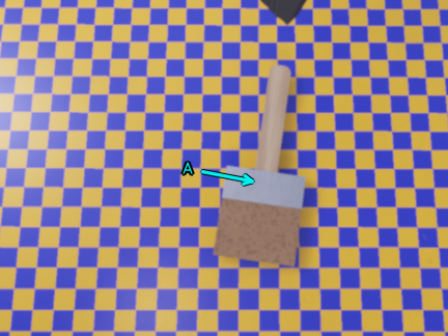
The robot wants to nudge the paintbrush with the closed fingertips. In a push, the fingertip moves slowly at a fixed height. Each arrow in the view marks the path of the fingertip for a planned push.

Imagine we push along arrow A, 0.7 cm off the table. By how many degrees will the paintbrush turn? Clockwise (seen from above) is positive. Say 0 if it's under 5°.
0
